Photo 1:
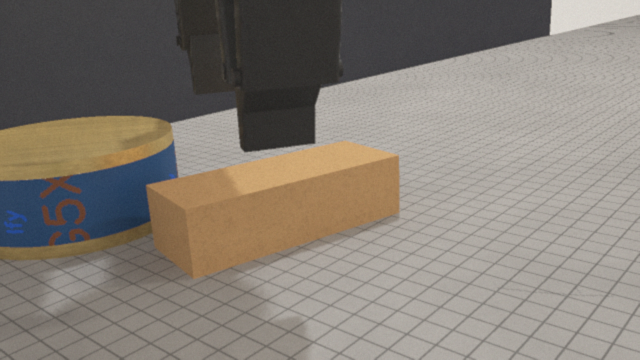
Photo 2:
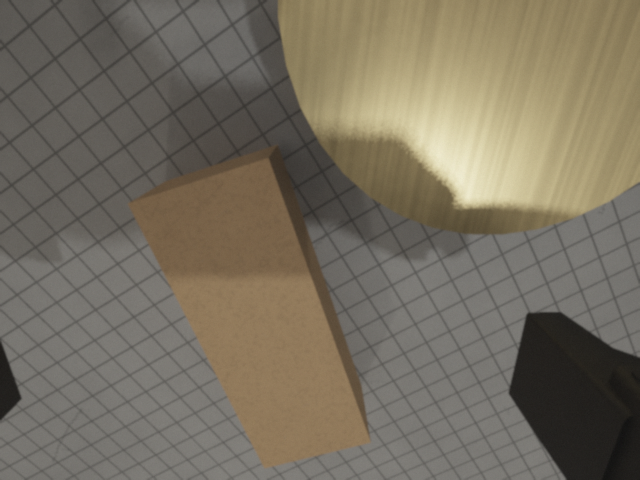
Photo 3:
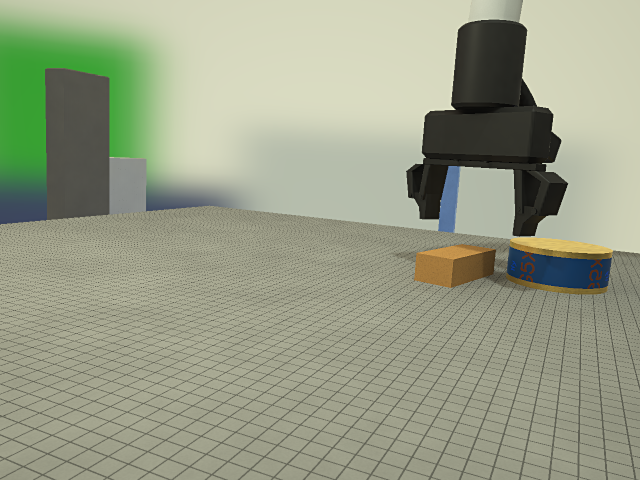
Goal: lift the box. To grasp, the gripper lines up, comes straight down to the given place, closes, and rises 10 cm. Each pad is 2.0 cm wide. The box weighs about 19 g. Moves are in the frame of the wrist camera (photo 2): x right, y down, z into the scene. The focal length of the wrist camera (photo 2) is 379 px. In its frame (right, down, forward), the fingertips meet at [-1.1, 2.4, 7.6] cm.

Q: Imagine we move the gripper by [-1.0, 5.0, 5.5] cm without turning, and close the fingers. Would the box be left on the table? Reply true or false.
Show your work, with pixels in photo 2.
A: Open fingertips: [109, 454] and [405, 451]
Their height above the table: 1.3 cm
Way in: clear.
The fingers overlap it by 1.1 cm from their tips.
They only catch its edge, so the first finger pushes it aside.
Answer: true

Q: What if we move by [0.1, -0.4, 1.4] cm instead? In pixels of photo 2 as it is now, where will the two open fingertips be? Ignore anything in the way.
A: [59, 323] and [489, 320]
